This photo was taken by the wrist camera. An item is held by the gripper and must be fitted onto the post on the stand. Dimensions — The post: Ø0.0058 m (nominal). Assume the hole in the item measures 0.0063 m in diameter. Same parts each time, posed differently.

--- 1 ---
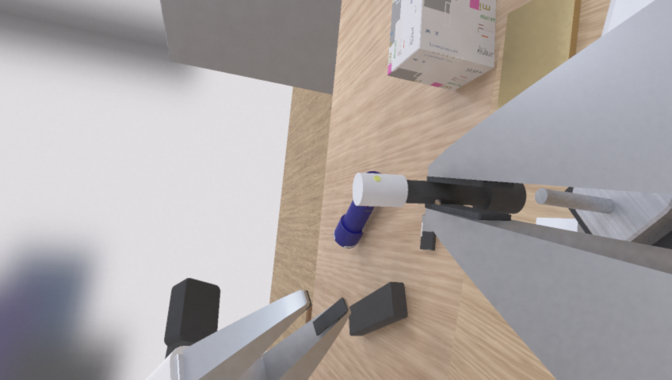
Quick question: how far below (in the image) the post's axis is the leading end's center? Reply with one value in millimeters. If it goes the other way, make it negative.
1
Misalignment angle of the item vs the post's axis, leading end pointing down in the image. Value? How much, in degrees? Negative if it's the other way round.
-5
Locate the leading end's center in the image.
(514, 196)
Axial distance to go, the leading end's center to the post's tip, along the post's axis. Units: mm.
12 mm

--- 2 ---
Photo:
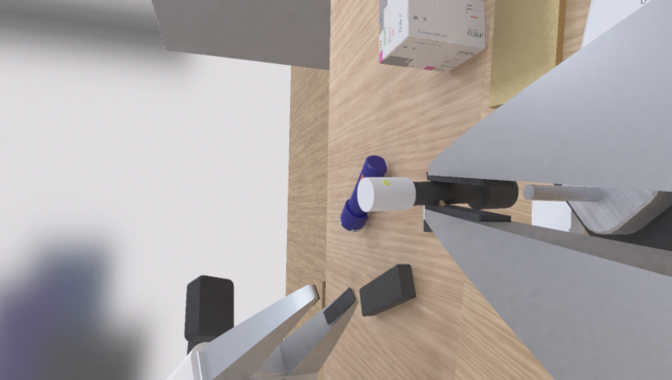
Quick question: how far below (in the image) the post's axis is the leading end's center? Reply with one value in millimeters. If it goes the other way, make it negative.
0
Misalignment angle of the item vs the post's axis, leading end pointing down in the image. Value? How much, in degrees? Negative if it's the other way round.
-3
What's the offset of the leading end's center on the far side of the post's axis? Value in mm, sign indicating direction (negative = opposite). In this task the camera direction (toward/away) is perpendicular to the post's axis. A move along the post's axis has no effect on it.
0
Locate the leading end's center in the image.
(505, 191)
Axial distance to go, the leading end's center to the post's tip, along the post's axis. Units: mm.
10 mm

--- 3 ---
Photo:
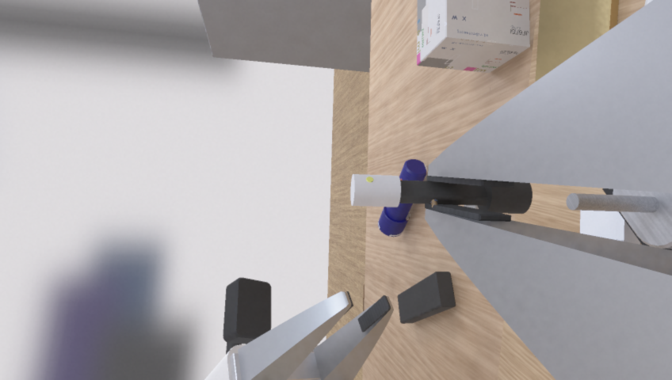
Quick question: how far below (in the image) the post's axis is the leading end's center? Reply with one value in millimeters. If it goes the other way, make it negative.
-1
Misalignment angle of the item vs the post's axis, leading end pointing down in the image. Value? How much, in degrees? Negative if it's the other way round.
0
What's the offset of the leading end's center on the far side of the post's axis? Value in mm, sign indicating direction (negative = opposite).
2
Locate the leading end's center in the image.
(522, 195)
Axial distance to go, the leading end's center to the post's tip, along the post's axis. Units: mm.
18 mm

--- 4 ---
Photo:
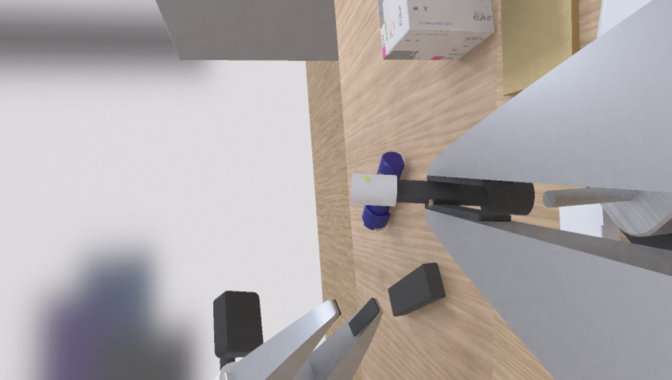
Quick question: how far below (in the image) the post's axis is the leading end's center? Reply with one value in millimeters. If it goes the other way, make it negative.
-1
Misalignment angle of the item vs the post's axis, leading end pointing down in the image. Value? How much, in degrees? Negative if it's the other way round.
7
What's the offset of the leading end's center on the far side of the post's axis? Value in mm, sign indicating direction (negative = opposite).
0
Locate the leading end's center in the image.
(526, 196)
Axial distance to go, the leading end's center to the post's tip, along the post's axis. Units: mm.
8 mm
